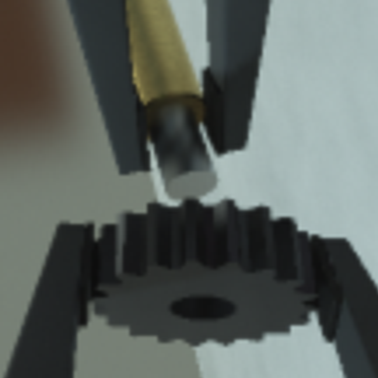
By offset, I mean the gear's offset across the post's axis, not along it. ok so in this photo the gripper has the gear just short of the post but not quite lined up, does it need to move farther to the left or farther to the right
farther to the right

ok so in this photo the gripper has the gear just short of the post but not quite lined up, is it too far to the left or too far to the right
too far to the left

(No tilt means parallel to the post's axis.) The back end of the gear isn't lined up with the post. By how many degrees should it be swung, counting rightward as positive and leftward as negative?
+14°

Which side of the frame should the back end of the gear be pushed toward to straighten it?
Right

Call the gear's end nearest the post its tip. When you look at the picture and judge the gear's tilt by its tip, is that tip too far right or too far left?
The tip is too far right.
